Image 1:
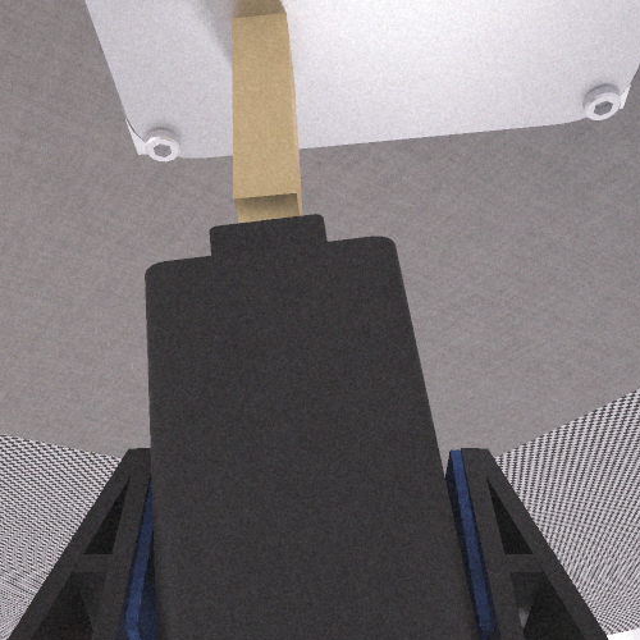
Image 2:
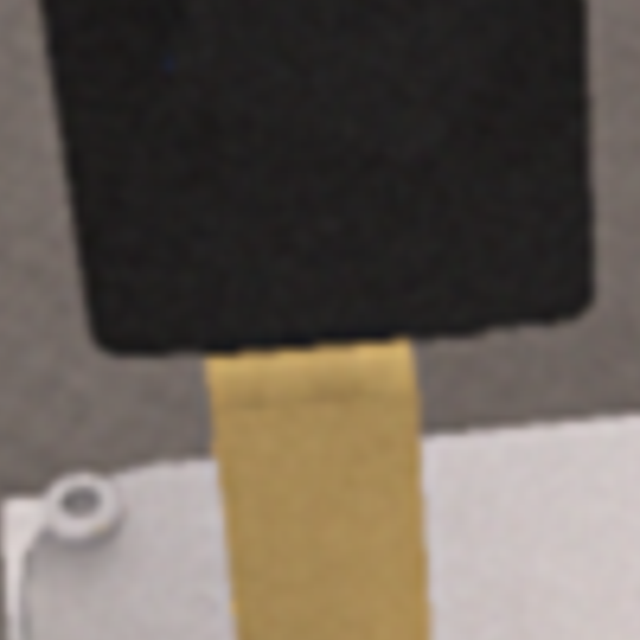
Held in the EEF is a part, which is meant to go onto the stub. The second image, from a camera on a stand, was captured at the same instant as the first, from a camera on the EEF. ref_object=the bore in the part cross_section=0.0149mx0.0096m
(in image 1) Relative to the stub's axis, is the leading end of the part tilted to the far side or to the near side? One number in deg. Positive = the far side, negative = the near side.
-0.6
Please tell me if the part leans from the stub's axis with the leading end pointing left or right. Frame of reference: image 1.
left
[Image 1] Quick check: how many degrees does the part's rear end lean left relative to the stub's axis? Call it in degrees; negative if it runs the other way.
-4.1
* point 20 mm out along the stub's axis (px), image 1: [275, 347]
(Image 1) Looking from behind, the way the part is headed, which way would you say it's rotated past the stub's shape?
Clockwise.
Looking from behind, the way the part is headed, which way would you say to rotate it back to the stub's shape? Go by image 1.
Counterclockwise.
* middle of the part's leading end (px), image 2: [336, 267]
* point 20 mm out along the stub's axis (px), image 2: [291, 140]
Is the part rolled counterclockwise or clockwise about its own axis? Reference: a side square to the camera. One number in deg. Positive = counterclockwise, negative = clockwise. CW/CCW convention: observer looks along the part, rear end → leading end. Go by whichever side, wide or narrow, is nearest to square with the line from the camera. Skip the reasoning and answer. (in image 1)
+0.2
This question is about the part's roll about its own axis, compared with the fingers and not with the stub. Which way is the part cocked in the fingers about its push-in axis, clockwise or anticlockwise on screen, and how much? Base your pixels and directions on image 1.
anticlockwise, 2.1°
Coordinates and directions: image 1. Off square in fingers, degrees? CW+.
-2.1°
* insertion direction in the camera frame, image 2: [0.10, 0.84, 0.54]
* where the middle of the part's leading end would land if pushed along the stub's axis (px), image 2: [342, 354]
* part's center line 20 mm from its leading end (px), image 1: [287, 394]
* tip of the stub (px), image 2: [308, 356]
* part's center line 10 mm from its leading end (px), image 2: [326, 165]
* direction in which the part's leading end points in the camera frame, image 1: [-0.12, -0.88, 0.47]
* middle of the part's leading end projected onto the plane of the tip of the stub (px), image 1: [270, 217]
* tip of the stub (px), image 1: [270, 228]
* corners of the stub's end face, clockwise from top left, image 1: [233, 198], [296, 192], [305, 255], [248, 260]
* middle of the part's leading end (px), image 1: [271, 265]
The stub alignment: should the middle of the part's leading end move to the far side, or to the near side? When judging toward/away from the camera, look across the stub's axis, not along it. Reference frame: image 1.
far side
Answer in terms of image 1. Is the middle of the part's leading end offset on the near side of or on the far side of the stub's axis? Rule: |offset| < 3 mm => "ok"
ok
